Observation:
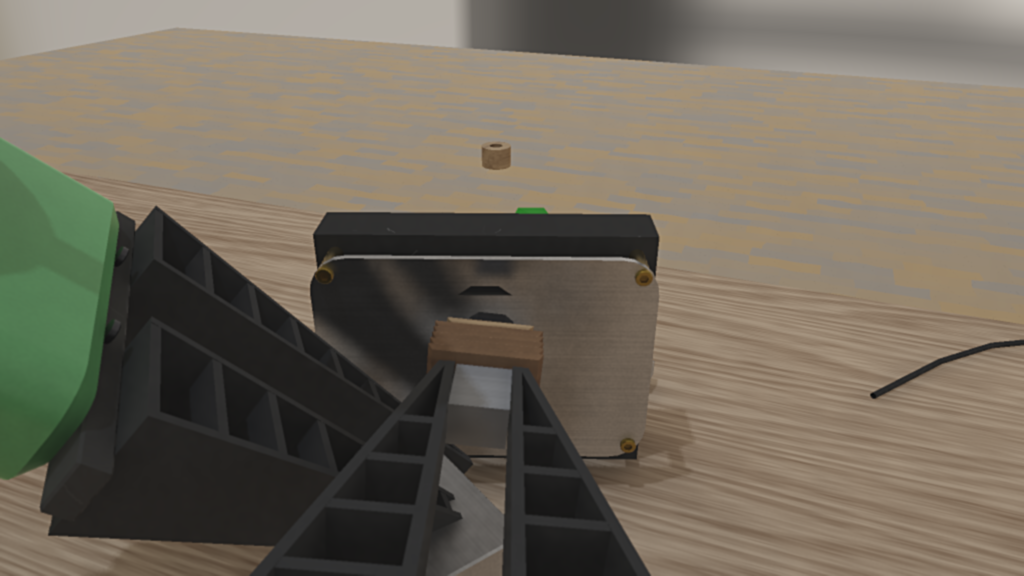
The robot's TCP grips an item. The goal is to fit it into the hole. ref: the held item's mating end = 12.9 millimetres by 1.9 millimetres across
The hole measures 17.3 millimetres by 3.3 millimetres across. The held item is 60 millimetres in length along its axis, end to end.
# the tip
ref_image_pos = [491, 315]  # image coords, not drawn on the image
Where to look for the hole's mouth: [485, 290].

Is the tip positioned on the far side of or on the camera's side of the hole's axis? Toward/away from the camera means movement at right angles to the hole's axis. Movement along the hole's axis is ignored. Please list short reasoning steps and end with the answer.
Tip at [491, 315], hole at [485, 290]
Gap along the axis ≈ 13.6 mm
Pushed straight in, it lands at [493, 294]
Its miss has a component of 2.8 px away from the camera
Scale that way ≈ 2.86 px/mm
Offset = 2.8 / 2.86 = 1.0 mm
=> far side
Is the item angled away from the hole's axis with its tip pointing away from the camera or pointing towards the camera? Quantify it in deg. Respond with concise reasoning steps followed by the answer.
Tip at [491, 315]
50 mm back along its center line: [480, 403]
If it were straight, that would be at [484, 421]
The difference has a component of 16.2 px towards the camera
At about 3.49 px/mm, that's 16.2 / 3.49 = 4.6 mm
Its back end leans asin(4.6 / 50) = 5° that way, so its tip points away from the camera
=> 5° away
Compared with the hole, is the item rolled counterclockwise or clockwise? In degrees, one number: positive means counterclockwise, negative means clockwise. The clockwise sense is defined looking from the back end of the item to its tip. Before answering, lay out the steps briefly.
Across its tip, its midline runs from [471, 313] to [511, 317]
Matched to the hole, that would run from [471, 315] to [511, 316]
So it's rolled about 5° clockwise
=> -5
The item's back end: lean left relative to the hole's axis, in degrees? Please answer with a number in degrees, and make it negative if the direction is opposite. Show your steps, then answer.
Tip at [491, 315]
50 mm back along its center line: [480, 403]
If it were straight, that would be at [484, 421]
The difference has a component of 5.4 px left
At about 4.3 px/mm, that's 5.4 / 4.3 = 1.3 mm
Its back end leans asin(1.3 / 50) = 1° that way, so its tip points right
=> 1
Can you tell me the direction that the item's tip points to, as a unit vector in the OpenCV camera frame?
[0.03, -0.37, 0.93]
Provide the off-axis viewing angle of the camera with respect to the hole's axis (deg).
28
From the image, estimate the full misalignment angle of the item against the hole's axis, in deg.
6
